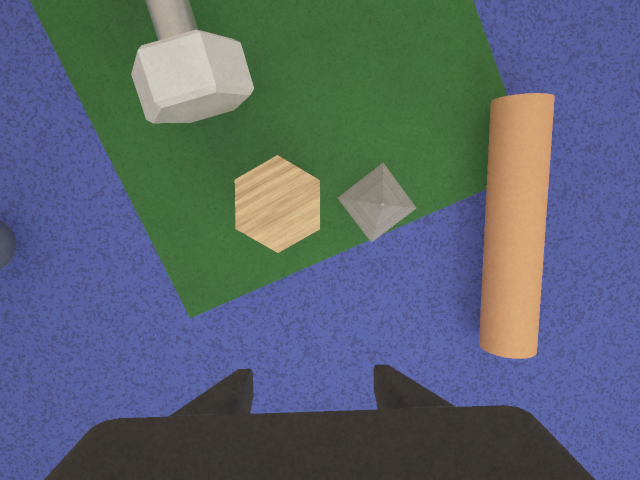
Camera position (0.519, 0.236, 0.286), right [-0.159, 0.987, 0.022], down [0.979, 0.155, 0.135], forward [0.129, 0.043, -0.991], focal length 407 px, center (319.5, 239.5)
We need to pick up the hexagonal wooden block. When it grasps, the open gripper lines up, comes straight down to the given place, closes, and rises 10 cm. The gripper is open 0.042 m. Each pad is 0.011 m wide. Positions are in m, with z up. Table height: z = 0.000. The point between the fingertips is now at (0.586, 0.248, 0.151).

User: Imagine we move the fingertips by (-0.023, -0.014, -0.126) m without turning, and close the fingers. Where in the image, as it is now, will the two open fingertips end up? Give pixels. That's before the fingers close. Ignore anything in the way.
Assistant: (263, 252) and (328, 250)

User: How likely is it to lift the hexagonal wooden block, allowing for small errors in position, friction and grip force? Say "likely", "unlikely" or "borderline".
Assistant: unlikely
